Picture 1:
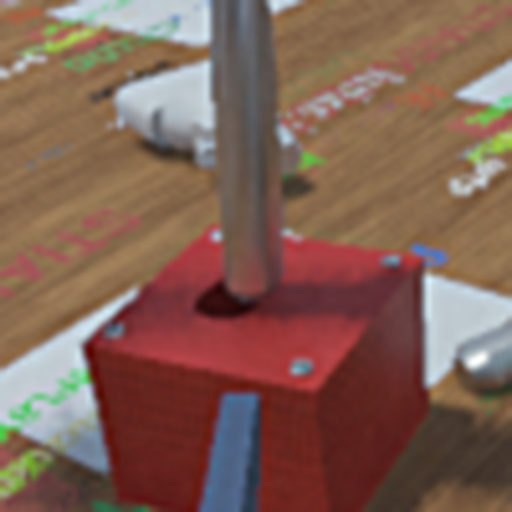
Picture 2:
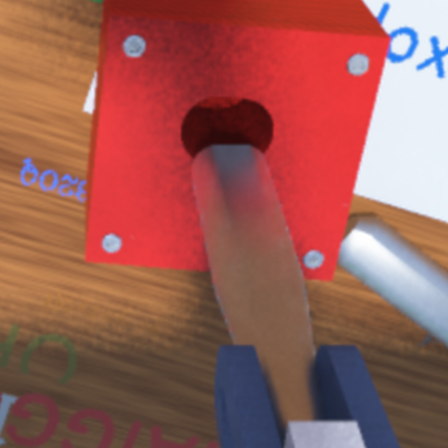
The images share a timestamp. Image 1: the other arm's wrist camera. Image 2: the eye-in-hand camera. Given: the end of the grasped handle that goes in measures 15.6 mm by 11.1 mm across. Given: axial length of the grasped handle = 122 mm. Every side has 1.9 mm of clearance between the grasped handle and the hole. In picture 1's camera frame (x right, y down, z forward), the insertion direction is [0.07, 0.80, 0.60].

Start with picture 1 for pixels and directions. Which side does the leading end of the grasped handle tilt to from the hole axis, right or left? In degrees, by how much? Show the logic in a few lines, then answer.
Leading end at [256, 292]
50 mm back along its center line: [243, 61]
If it were straight, that would be at [224, 61]
The difference has a component of 18.1 px right
At about 5.31 px/mm, that's 18.1 / 5.31 = 3.4 mm
Its back end leans asin(3.4 / 50) = 4° that way, so its leading end points left
Answer: 4 deg left

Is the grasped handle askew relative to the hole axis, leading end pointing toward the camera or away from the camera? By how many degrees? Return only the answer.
1 deg away

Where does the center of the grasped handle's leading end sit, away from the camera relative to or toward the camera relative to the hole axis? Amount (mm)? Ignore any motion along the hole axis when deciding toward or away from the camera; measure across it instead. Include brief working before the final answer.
Picture 1: leading end at [256, 292], hole at [233, 296]
Picture 2: leading end at [226, 160], hole at [227, 132]
Let g be the gap along the axis, d the offset away from picture 1's camera, and s the offset to the right in picture 1
s ≈ 5.0 mm
In picture 1 it looks 0.2 mm out along the axis: 0.87 g + 0.49 d - 0.01 s = 0.2
In picture 2 it looks -1.7 mm across the axis (right is positive): 0.99 d + 0.17 s = -1.7
Solving: g = 1.7 mm, d = -2.6 mm
Answer: 2.6 mm toward

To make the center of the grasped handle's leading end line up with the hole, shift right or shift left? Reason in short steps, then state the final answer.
Leading end at [256, 292], hole at [233, 296]
Gap along the axis ≈ 1.7 mm
Pushed straight in, it lands at [257, 299]
Its miss has a component of 23.3 px right
Scale that way ≈ 4.65 px/mm
Offset = 23.3 / 4.65 = 5.0 mm
Answer: left
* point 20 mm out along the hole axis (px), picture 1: [220, 212]
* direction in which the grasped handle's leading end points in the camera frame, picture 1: [0.01, 0.80, 0.60]
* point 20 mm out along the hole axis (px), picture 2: [237, 170]
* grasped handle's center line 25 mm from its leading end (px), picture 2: [241, 219]
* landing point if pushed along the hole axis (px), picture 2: [225, 157]

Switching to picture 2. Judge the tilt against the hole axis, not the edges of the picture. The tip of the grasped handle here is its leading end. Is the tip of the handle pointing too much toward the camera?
Yes

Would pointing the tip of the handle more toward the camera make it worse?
Yes
